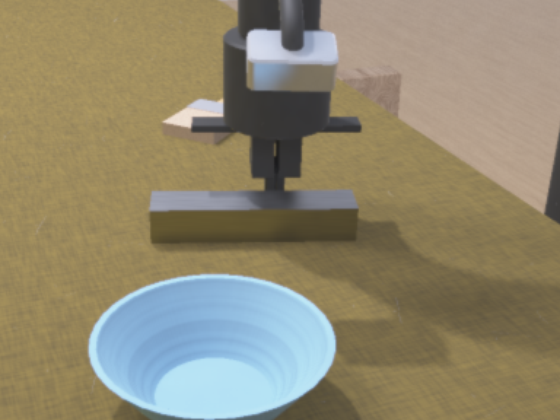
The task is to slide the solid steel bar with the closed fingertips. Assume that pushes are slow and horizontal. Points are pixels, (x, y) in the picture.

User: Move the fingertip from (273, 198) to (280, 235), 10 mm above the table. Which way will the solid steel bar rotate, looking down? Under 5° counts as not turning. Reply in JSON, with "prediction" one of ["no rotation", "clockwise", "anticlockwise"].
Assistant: {"prediction": "clockwise"}
